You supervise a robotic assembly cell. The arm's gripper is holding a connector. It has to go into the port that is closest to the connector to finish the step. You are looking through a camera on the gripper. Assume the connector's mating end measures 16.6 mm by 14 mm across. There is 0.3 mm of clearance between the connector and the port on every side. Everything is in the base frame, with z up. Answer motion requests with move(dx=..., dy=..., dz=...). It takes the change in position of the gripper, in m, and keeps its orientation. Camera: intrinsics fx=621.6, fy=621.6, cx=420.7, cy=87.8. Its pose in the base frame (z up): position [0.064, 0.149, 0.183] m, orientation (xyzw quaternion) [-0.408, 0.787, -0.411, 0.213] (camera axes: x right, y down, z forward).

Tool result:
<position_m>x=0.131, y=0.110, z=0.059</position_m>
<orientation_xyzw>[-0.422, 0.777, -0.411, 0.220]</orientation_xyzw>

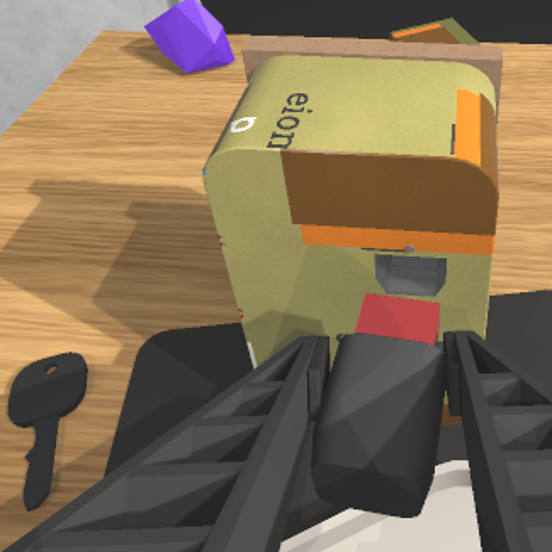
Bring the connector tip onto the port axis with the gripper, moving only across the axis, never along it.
move(dx=0.000, dy=0.000, dz=-0.001)
